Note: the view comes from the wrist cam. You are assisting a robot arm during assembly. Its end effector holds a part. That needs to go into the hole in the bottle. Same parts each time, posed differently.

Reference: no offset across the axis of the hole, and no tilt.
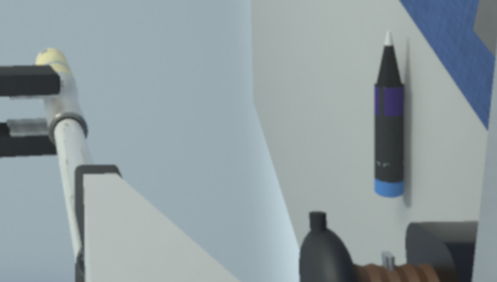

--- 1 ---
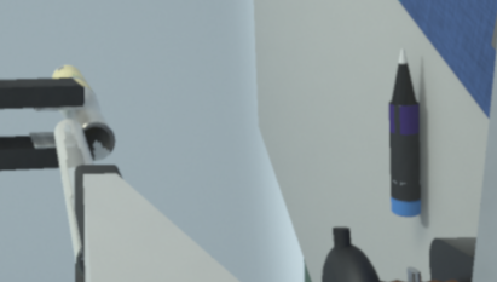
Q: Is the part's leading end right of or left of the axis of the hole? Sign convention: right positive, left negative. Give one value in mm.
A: -8.5

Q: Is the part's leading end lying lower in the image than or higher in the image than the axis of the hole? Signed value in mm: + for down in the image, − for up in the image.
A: -2.9

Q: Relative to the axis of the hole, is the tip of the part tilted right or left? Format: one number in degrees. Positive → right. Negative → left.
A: 0

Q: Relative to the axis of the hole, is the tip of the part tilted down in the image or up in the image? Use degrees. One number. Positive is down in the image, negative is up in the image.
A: -2
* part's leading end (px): [68, 132]
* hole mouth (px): [95, 141]

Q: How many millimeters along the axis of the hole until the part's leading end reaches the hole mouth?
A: Can't tell exactly when looking along the axis: roughly 0 to 8 mm. A look from the side would help.
